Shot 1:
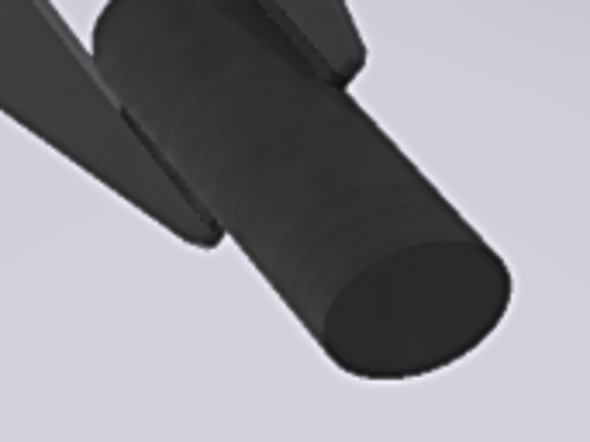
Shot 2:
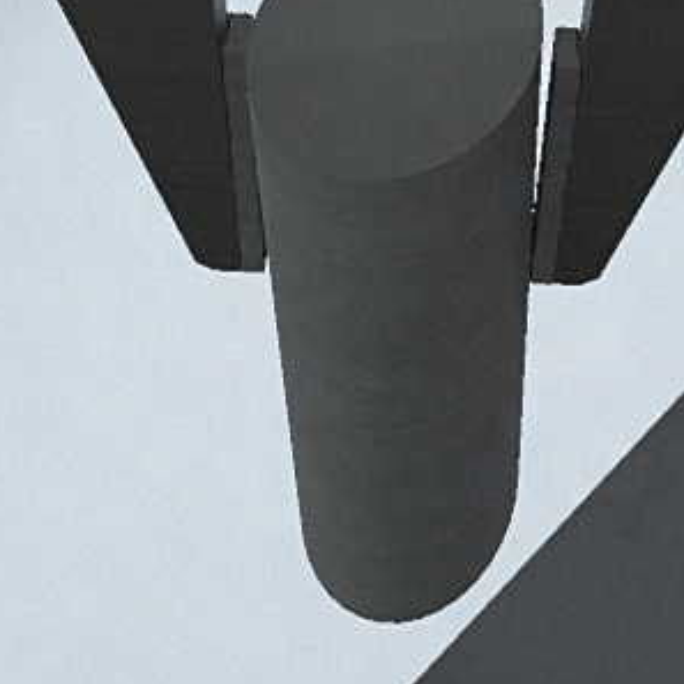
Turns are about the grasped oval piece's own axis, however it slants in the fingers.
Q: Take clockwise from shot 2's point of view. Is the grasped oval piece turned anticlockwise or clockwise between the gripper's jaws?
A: clockwise

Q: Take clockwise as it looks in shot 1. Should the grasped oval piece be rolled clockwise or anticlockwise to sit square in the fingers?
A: clockwise

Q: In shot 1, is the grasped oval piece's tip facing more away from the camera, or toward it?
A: toward

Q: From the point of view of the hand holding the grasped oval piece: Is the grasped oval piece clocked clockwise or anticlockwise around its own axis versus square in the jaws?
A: clockwise
